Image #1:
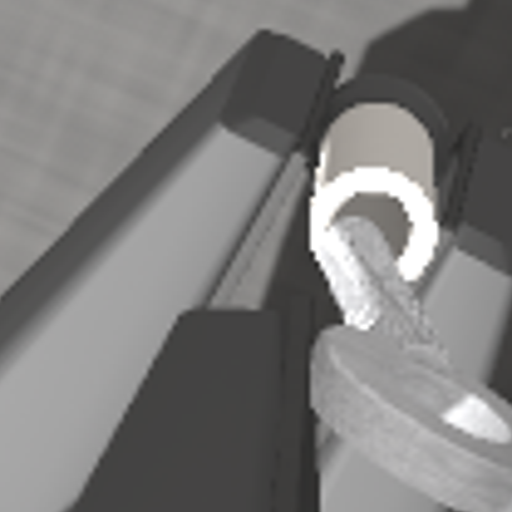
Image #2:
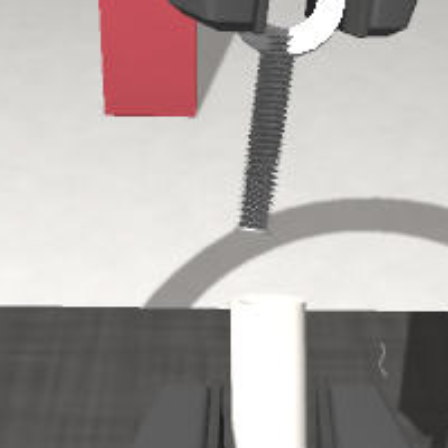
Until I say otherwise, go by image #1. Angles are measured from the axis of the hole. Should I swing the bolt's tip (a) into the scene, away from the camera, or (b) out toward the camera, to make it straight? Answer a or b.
b
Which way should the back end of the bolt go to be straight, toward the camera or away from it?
Away from the camera, by 2°.
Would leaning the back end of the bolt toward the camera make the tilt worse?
Yes
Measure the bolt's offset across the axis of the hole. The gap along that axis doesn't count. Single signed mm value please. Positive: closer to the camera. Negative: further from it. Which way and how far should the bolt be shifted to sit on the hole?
-1
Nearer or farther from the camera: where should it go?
farther
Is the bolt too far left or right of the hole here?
left
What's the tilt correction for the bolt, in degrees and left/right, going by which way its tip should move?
10° right
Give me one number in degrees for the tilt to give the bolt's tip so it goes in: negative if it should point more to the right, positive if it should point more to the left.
-10°
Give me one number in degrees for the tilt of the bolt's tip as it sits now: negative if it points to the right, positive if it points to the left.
+10°
